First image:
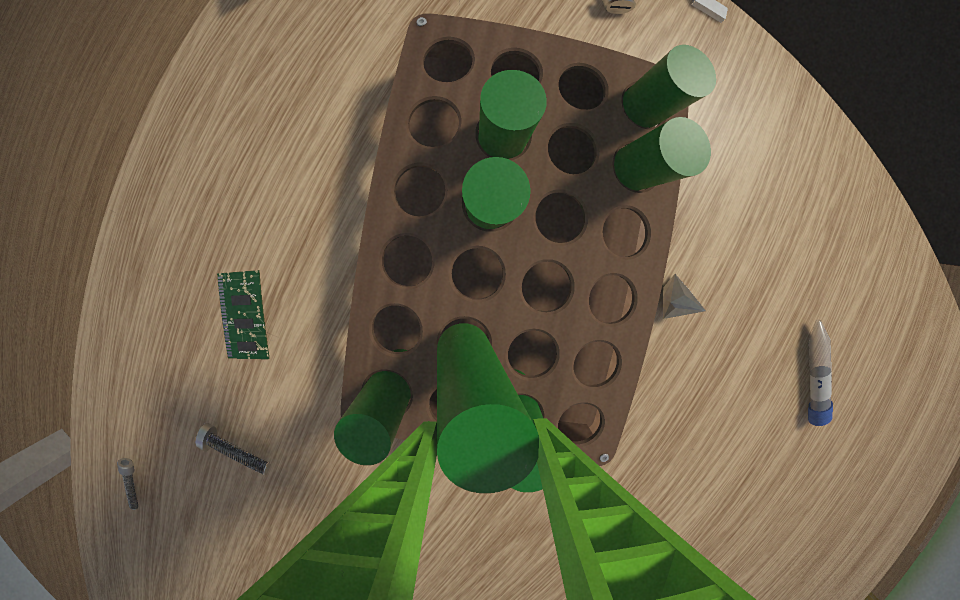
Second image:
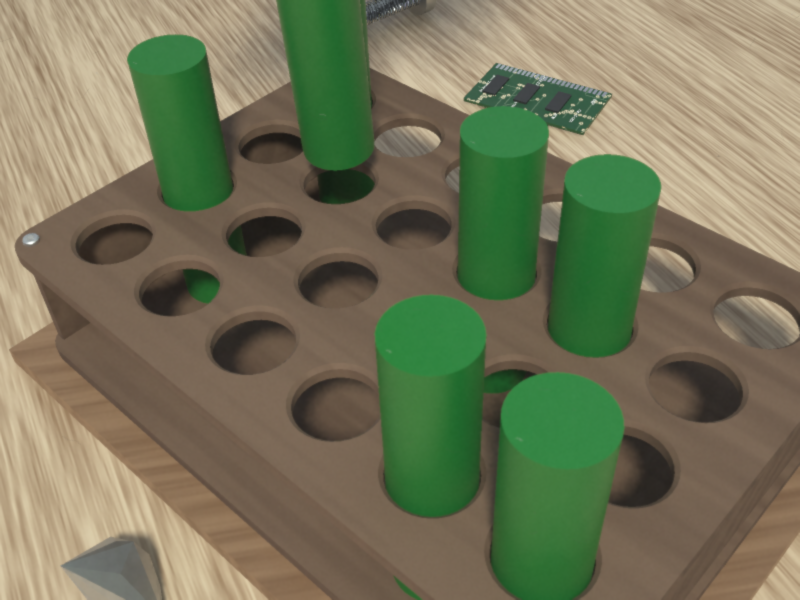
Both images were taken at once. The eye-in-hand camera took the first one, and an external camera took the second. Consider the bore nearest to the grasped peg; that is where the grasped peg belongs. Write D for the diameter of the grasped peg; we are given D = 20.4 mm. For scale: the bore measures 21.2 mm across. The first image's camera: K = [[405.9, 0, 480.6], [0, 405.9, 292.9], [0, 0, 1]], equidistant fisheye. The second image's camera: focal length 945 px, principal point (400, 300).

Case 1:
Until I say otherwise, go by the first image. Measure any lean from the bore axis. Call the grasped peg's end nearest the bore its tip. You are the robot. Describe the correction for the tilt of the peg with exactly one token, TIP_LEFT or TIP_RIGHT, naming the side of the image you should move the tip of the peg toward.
TIP_RIGHT

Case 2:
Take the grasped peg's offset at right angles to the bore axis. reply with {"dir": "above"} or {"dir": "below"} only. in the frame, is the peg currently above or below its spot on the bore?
{"dir": "above"}

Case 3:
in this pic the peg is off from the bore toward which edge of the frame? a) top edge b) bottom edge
a

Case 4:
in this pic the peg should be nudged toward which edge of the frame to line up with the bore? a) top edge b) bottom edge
b
